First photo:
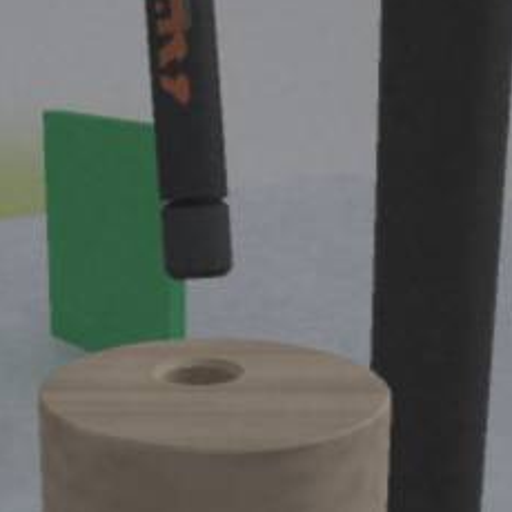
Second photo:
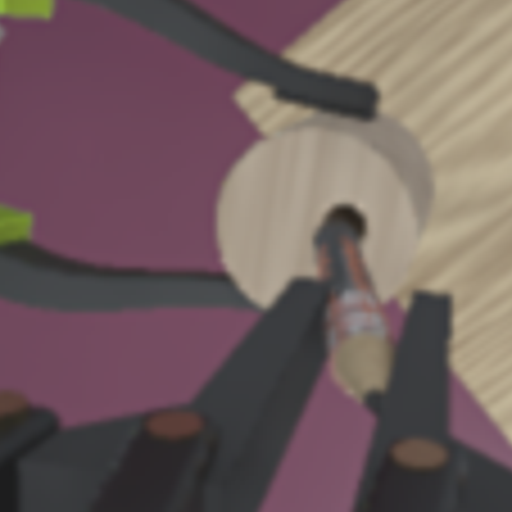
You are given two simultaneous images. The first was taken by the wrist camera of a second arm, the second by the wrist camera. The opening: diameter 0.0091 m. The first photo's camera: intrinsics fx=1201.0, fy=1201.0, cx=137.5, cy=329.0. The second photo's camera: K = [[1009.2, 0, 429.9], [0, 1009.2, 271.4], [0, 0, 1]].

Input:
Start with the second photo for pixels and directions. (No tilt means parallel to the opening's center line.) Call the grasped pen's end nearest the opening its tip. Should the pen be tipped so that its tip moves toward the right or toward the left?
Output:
Its tip should move toward the right.
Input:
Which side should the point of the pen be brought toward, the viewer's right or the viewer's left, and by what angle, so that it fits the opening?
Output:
The viewer's right, 12°
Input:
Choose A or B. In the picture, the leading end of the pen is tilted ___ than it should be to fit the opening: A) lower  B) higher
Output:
A
